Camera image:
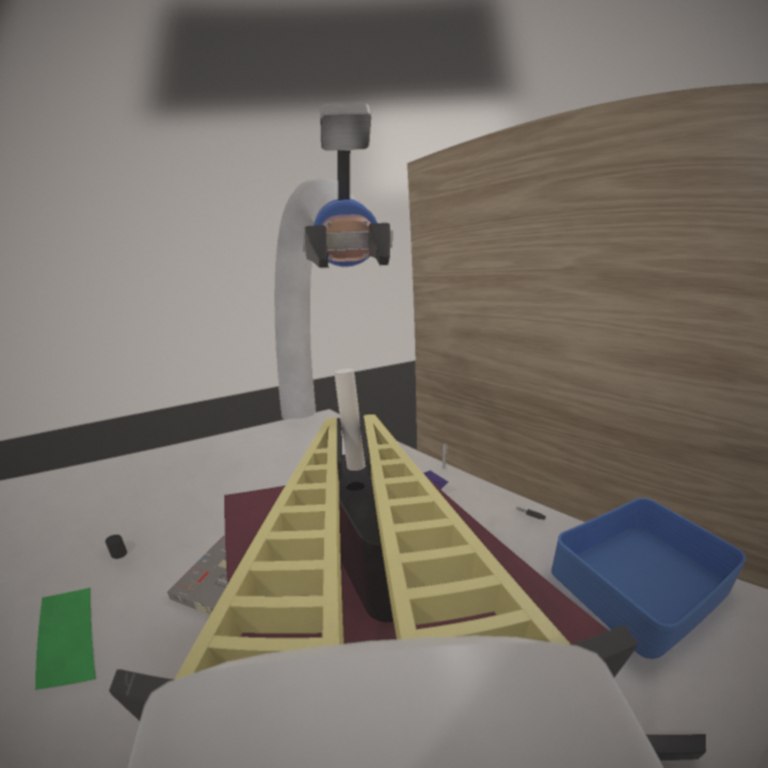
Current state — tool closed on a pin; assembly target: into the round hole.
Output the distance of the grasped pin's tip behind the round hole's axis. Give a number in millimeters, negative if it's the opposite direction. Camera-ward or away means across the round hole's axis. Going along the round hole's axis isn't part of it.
2.1
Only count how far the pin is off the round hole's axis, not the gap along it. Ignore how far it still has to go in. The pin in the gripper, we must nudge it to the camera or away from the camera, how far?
To the camera, 2.1 mm.
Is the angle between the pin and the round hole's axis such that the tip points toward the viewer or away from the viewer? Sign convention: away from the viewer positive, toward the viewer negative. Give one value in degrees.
0
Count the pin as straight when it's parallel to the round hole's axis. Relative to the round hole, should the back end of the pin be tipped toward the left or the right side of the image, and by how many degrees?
Toward the right side, 3 degrees
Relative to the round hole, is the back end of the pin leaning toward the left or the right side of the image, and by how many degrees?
Toward the left side, 3 degrees
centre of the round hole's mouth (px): (355, 485)
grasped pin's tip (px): (356, 466)
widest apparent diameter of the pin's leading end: 18 px
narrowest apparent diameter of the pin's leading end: 8 px
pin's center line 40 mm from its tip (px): (345, 379)
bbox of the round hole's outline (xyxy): [346, 481, 364, 490]
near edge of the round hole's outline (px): (355, 490)
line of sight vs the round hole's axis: 61°
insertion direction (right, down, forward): [0.04, 0.97, 0.22]
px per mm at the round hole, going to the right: 2.2
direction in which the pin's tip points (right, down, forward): [0.10, 0.97, 0.22]
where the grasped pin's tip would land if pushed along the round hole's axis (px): (357, 483)
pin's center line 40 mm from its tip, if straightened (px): (350, 379)
